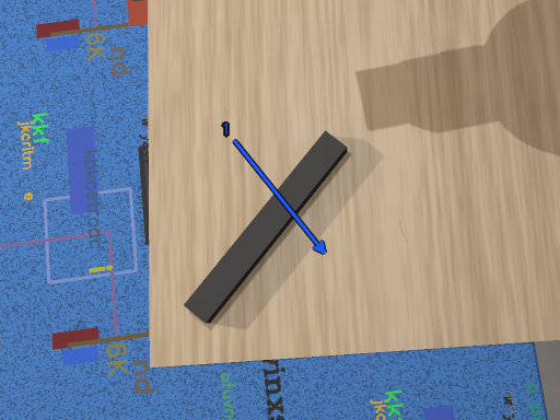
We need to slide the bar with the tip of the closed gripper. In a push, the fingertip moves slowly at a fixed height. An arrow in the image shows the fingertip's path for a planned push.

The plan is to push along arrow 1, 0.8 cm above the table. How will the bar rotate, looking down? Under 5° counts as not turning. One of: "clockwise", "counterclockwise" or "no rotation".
clockwise
